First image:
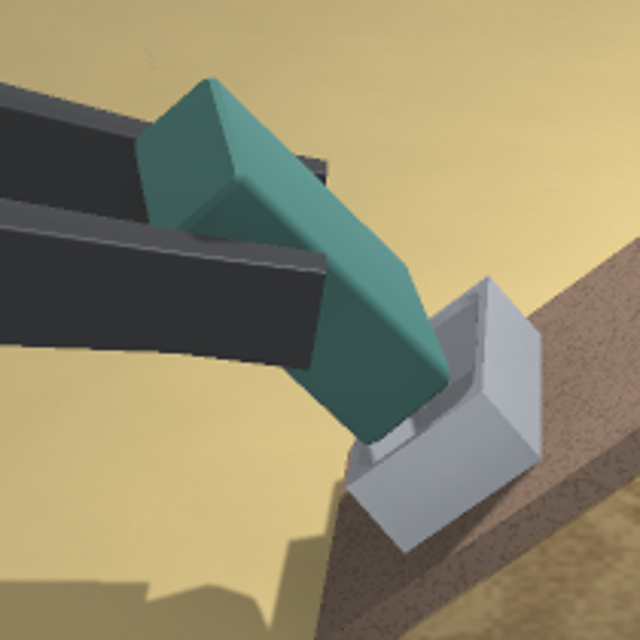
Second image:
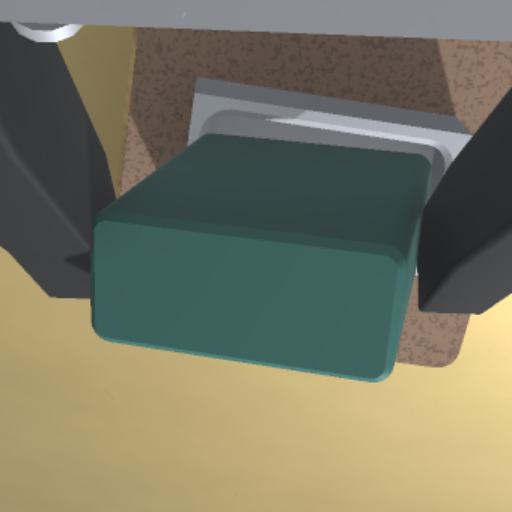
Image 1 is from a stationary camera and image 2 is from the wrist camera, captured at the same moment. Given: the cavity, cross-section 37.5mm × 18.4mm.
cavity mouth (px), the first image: (421, 376)
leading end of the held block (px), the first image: (388, 354)
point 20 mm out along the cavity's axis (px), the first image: (331, 273)
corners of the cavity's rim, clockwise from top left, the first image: (380, 360), (474, 291), (467, 394), (362, 468)
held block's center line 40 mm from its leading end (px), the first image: (202, 175)
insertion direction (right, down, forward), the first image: [0.66, 0.75, 0.12]
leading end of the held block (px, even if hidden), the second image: (308, 194)
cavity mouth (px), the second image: (319, 189)
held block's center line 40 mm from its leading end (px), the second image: (245, 286)
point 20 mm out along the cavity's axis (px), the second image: (331, 232)
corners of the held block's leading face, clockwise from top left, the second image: (203, 136), (427, 159), (414, 252), (200, 226)
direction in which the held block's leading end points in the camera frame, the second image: [0.26, -0.38, 0.88]
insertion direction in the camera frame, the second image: [0.02, -0.43, 0.90]
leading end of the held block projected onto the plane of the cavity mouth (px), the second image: (305, 182)
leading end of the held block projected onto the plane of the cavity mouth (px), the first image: (416, 385)
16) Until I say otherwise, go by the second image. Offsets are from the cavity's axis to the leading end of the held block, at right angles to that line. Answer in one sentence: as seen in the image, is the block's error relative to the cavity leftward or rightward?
Its error is leftward.
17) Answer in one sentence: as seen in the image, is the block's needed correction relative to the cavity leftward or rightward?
Its needed correction is rightward.
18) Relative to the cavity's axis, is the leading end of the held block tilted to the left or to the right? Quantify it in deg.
right, 13°
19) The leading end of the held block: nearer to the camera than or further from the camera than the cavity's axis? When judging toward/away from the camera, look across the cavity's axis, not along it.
nearer
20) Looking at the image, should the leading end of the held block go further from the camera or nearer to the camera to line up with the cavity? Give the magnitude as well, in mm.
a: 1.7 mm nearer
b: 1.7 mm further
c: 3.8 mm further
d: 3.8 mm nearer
b
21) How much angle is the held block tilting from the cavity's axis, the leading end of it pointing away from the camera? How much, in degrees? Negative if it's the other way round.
6
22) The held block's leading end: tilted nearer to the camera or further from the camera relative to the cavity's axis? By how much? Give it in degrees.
further, 6°
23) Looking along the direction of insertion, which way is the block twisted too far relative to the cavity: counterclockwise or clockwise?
counterclockwise
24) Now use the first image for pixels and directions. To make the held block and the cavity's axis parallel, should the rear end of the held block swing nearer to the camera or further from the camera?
further
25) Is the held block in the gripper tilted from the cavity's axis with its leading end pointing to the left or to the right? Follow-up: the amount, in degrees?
right, 4°
